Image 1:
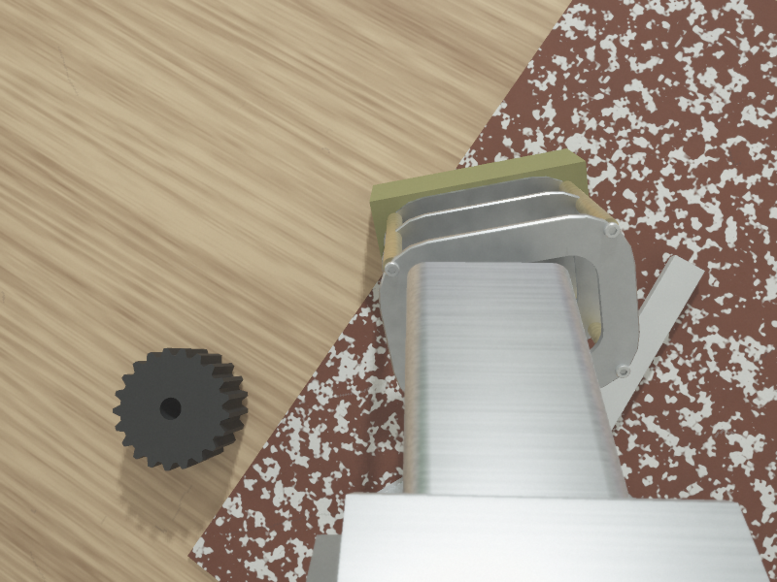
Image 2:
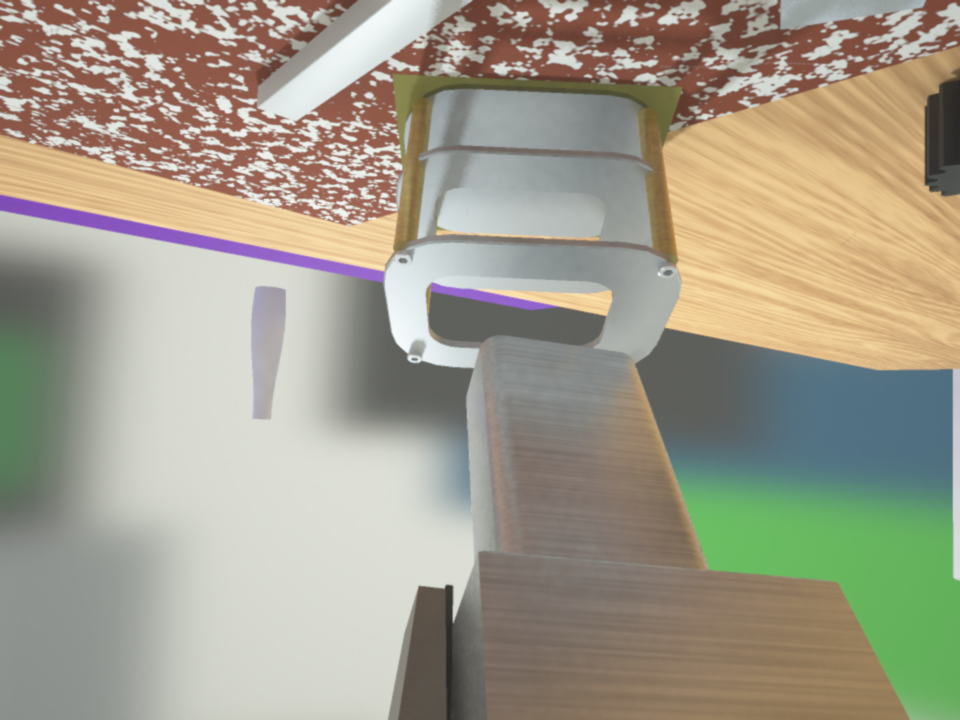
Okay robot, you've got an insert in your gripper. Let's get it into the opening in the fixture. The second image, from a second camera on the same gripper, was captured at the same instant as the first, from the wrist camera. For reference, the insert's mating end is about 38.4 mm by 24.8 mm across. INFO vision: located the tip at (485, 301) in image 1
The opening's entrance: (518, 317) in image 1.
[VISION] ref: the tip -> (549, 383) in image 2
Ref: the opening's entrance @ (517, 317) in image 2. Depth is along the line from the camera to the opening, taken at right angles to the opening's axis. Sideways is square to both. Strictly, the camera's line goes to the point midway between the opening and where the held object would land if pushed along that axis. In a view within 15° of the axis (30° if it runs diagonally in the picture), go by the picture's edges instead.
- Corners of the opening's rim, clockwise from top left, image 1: (428, 280), (596, 250), (605, 354), (447, 379)
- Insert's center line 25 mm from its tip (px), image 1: (494, 379)
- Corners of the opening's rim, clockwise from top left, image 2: (423, 274), (620, 283), (596, 354), (429, 346)
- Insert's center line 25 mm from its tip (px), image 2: (564, 458)
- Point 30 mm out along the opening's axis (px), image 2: (515, 430)
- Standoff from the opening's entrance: 11.5 mm
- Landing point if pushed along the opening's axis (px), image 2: (548, 343)
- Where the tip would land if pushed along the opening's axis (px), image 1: (480, 285)
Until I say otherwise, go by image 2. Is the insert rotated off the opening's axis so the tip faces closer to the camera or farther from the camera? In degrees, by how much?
20° farther
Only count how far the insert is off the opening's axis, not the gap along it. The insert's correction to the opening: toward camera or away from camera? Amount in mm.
Toward camera, 11.9 mm.
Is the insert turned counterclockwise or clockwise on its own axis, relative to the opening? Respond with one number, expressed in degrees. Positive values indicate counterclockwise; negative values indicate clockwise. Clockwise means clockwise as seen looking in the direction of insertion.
-11
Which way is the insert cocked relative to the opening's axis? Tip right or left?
Left
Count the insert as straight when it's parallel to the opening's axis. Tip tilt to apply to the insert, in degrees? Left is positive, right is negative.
-6°
